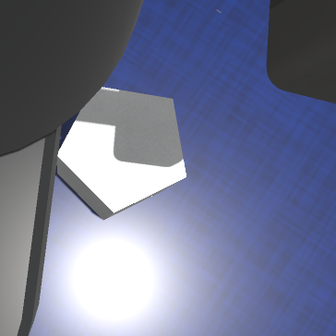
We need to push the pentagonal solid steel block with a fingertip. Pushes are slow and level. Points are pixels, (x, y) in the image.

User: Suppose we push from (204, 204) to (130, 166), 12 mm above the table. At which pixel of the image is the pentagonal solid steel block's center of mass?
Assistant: (118, 156)

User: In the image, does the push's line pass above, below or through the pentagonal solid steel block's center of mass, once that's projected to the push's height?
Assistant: Through it

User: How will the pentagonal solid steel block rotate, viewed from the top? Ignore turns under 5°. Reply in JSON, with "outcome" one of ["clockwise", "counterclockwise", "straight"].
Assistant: {"outcome": "straight"}
